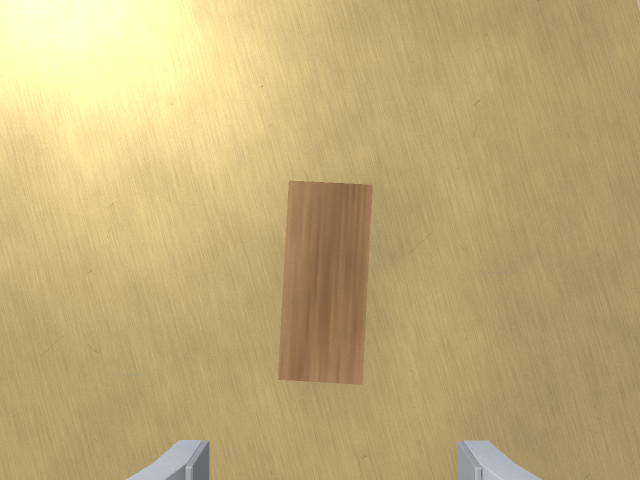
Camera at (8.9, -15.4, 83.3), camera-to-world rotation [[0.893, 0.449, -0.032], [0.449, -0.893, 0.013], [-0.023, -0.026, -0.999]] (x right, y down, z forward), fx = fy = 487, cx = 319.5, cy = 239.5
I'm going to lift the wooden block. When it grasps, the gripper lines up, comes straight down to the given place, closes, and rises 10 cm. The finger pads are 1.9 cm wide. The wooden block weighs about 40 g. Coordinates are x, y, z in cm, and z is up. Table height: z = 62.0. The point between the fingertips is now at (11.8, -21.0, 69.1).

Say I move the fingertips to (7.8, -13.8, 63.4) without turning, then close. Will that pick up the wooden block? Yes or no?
Yes

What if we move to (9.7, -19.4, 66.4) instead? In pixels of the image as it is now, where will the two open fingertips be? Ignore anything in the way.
(196, 366) and (402, 366)

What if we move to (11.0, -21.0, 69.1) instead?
(186, 461) and (433, 461)

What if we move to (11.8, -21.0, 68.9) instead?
(211, 469) and (455, 470)

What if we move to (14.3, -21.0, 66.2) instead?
(294, 467) and (499, 468)
